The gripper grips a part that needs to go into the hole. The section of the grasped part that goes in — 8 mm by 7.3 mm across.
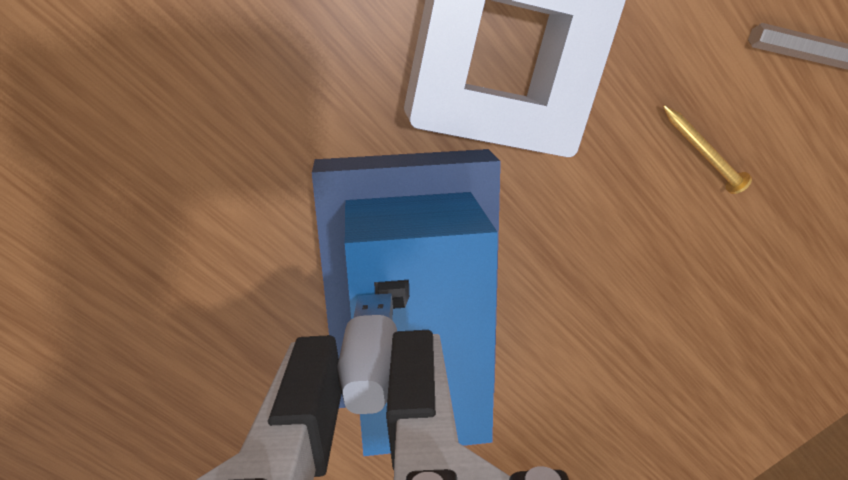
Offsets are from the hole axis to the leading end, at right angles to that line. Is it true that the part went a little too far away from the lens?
Yes
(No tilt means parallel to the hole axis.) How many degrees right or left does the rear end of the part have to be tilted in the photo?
7° right.
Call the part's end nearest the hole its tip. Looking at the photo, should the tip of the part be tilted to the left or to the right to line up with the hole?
To the left.
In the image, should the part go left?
No
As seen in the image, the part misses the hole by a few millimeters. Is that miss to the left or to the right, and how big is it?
To the left, 4.2 mm
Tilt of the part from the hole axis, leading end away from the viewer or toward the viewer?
toward
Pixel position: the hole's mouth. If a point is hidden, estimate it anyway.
(392, 294)
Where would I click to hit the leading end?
(376, 307)
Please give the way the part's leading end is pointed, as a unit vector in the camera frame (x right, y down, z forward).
[0.01, -0.42, 0.91]
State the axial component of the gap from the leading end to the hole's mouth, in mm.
1.5 mm
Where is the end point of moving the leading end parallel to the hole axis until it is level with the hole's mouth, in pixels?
(376, 304)
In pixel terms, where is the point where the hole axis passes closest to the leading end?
(392, 297)
